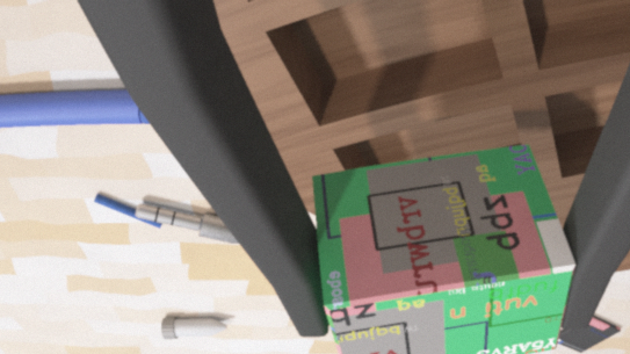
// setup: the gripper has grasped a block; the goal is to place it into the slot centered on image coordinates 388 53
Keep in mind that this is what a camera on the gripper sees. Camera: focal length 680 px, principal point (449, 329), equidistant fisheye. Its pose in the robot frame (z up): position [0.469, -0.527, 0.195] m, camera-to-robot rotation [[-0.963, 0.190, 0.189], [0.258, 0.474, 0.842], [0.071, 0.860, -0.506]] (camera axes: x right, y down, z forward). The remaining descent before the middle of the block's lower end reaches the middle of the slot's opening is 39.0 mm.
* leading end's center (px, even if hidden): (424, 204)
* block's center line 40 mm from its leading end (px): (451, 323)
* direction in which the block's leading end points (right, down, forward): [-0.19, -0.83, 0.53]
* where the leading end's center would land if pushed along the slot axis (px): (418, 112)
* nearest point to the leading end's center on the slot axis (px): (389, 144)

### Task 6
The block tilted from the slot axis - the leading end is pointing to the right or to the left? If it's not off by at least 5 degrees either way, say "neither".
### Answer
left

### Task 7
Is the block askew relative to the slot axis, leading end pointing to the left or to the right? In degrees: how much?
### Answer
left, 7 degrees

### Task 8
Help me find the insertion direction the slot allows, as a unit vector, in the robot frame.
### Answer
[0.00, 0.00, -1.00]

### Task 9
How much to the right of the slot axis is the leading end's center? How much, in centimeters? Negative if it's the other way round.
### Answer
0.83

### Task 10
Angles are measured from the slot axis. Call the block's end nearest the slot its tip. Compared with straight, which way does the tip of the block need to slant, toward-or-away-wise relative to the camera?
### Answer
Toward the camera

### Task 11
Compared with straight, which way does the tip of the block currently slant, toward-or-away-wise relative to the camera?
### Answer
Away from the camera

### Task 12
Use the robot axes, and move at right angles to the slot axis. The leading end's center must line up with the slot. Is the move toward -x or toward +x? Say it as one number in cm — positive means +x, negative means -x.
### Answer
0.15

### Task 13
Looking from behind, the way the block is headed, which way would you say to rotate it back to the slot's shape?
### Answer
Counterclockwise.

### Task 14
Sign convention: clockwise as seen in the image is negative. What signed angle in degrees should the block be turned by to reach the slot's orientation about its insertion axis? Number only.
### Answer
15

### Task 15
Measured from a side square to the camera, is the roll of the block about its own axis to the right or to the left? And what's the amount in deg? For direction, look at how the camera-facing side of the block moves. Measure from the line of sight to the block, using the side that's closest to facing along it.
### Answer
right, 6 degrees

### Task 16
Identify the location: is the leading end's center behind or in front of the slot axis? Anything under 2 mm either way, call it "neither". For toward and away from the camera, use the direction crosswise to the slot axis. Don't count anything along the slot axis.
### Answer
behind

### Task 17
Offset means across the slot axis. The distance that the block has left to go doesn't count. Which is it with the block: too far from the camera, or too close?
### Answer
Too far from the camera, 23.8 mm.

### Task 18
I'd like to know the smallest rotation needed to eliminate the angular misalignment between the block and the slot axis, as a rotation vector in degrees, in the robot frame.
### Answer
[0, 7, 0]
